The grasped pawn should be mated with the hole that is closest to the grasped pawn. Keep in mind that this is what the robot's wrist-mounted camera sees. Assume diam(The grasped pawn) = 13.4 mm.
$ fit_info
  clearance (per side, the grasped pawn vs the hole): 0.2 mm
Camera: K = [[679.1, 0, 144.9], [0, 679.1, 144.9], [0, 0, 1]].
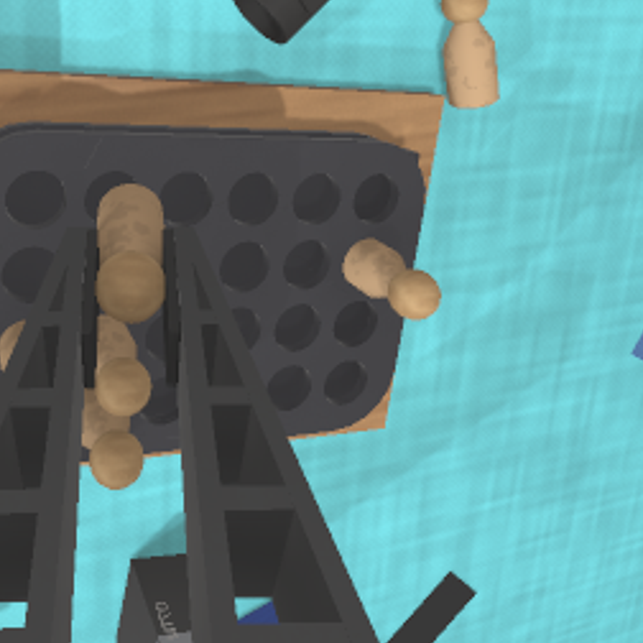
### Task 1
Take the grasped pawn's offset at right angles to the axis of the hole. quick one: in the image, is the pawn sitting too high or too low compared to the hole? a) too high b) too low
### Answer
a

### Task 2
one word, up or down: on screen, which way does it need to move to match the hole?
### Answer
down

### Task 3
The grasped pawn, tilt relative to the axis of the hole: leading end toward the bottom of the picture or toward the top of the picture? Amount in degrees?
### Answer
Up, 6°

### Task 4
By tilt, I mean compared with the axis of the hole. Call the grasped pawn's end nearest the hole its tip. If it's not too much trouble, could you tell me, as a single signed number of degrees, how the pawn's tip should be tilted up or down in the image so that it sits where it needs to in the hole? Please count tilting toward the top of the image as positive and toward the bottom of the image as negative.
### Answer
-6°
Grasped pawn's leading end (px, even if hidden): (130, 212)
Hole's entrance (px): (113, 200)
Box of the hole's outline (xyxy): [84, 171, 142, 228]
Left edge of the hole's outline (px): (84, 202)
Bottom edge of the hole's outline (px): (114, 228)
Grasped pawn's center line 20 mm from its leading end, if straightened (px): (160, 247)
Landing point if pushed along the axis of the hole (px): (112, 191)
